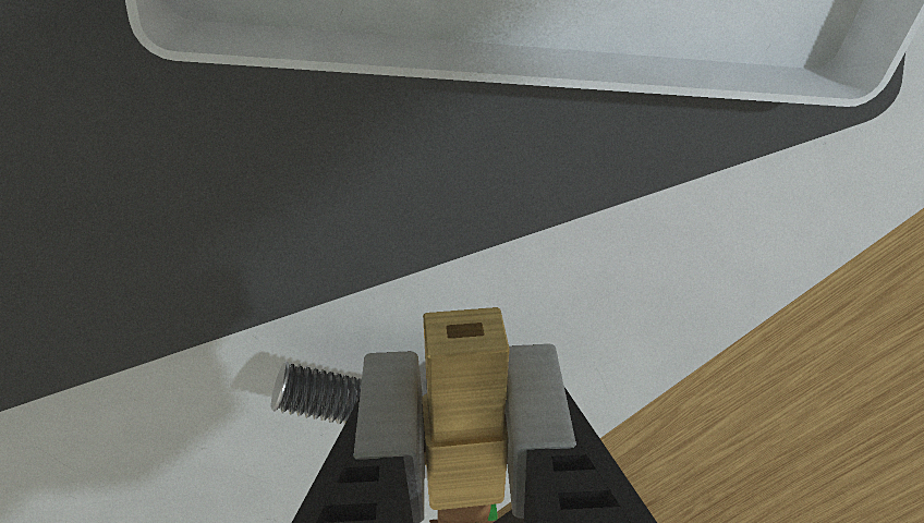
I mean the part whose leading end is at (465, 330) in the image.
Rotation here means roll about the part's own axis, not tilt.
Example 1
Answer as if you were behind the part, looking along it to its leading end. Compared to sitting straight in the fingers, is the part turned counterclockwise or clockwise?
Clockwise
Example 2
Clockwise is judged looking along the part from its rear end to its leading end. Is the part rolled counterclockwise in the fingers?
No
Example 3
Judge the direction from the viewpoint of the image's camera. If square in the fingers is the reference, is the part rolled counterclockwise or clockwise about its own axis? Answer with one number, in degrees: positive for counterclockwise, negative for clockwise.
4.0
